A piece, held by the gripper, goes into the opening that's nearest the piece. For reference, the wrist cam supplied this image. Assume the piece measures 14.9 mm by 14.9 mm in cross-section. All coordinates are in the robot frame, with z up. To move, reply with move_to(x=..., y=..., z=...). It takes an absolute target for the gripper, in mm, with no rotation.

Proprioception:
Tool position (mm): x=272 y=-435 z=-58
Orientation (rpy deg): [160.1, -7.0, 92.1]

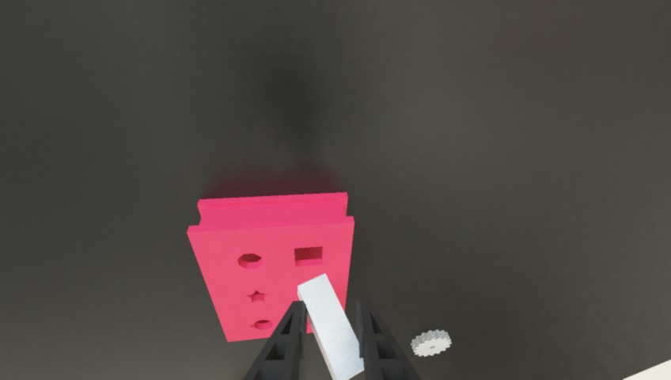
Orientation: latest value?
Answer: [160.1, -7.0, 92.1]
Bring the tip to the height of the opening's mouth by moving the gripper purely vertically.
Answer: move_to(x=272, y=-435, z=-74)
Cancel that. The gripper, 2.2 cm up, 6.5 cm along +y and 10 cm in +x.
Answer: move_to(x=372, y=-370, z=-36)
